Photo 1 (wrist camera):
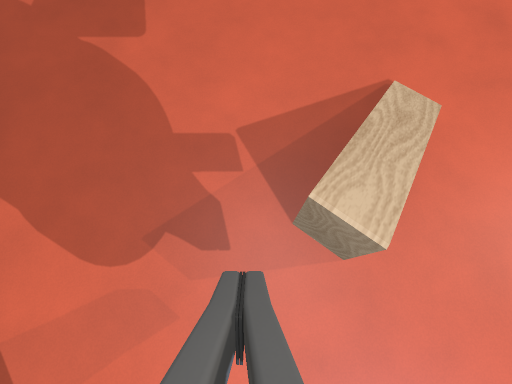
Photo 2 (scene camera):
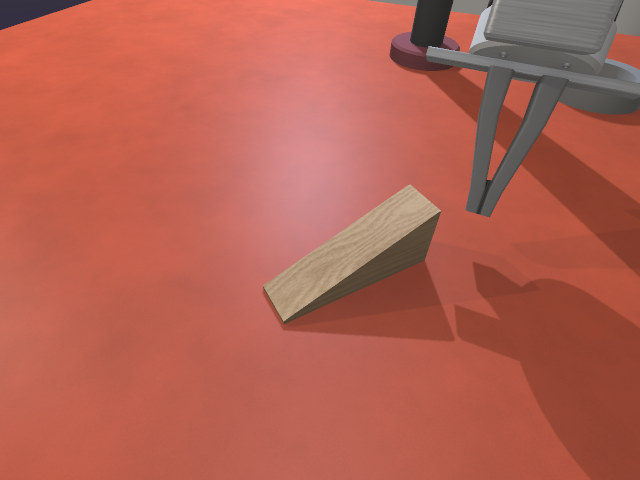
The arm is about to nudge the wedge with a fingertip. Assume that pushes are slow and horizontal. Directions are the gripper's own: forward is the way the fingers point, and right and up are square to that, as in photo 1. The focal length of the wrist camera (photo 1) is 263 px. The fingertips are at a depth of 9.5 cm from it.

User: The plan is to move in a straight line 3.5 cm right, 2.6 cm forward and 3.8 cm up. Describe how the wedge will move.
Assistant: It slides, and turns clockwise by about 10° (seen from above).
